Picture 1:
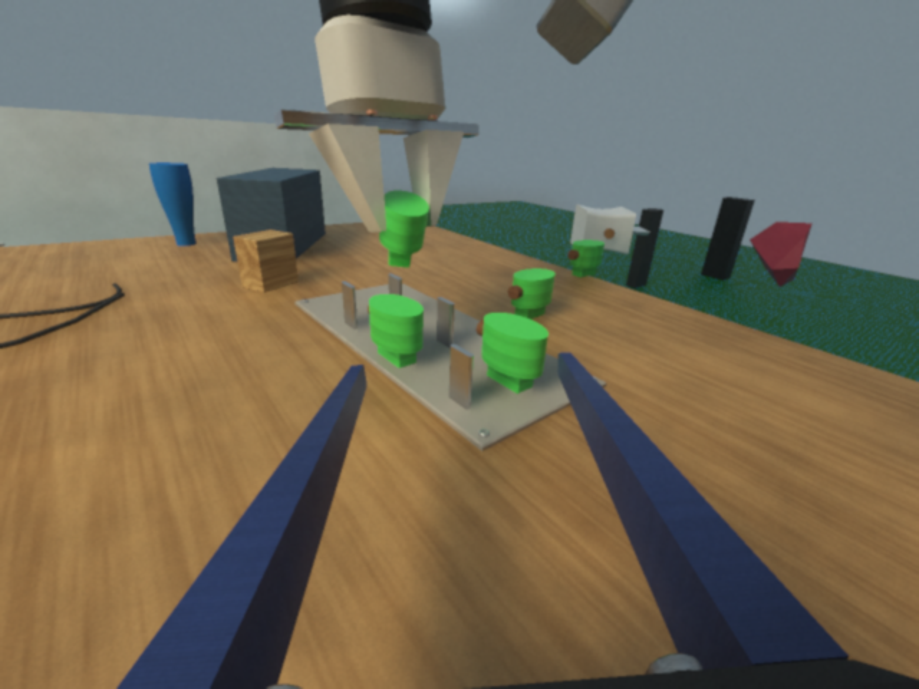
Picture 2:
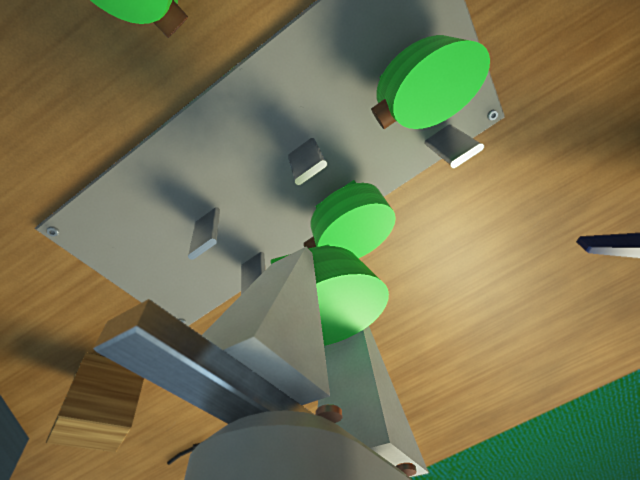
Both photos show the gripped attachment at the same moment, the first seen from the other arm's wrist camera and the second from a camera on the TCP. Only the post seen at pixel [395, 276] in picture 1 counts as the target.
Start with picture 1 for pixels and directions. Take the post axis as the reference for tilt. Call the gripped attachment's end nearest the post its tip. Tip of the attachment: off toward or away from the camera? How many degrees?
Away, 11.6°
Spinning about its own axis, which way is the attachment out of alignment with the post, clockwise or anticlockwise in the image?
It's out clockwise.
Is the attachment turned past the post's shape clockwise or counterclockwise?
clockwise
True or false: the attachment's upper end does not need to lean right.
true
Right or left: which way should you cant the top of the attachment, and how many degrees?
Left, 7.6 degrees
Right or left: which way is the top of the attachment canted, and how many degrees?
Right, 7.6 degrees
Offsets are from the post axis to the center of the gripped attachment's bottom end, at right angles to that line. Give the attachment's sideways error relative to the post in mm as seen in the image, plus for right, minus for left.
+2.4 mm
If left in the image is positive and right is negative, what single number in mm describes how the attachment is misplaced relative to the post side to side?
-2.4 mm
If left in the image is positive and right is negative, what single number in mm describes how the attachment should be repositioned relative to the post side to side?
+2.4 mm
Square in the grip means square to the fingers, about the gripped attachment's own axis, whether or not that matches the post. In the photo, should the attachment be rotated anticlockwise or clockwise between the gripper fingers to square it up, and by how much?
It should be rotated 30.4° anticlockwise between the fingers.
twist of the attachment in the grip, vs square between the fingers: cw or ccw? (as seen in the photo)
cw
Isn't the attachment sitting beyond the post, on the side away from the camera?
No
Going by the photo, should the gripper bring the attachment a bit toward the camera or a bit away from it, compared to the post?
A bit away from the camera, 38.6 mm.
